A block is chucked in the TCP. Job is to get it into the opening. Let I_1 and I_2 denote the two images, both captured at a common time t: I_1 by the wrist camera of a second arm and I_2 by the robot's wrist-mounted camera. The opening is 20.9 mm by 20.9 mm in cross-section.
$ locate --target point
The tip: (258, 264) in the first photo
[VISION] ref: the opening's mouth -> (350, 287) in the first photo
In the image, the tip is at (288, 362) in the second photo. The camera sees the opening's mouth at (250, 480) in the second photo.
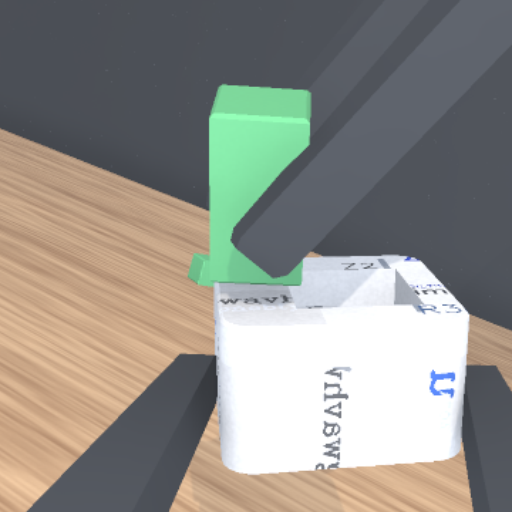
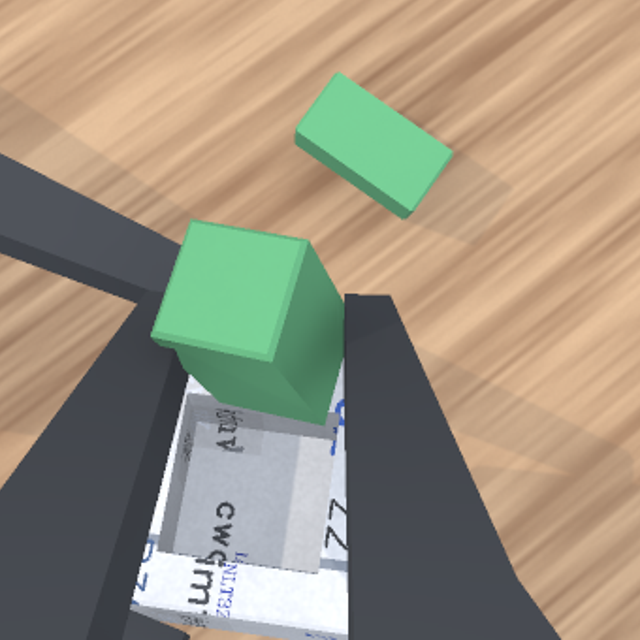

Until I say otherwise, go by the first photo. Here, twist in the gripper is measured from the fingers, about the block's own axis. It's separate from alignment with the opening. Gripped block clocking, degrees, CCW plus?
-14.8°
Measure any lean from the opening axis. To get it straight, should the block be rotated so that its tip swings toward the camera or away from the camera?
Toward the camera
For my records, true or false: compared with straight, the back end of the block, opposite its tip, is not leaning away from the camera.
True
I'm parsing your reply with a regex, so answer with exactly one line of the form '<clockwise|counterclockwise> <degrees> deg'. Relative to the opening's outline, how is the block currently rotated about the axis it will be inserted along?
clockwise 7.6 deg
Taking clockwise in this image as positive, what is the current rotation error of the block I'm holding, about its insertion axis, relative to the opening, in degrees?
+7.6°
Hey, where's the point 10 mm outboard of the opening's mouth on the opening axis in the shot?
(351, 230)
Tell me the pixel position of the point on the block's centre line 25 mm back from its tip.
(262, 124)
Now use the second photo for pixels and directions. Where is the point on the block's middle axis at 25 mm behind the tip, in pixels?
(237, 297)
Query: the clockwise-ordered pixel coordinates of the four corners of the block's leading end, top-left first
(256, 306), (349, 324), (322, 421), (226, 400)
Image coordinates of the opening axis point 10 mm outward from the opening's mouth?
(247, 465)
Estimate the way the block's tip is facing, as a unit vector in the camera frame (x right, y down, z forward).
[0.19, 0.45, 0.88]
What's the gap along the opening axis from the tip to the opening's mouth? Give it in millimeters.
3.7 mm
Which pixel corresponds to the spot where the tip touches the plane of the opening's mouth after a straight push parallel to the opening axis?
(288, 370)
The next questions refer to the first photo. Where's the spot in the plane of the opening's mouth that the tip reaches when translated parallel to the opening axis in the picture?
(258, 285)
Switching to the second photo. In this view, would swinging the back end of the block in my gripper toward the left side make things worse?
Yes
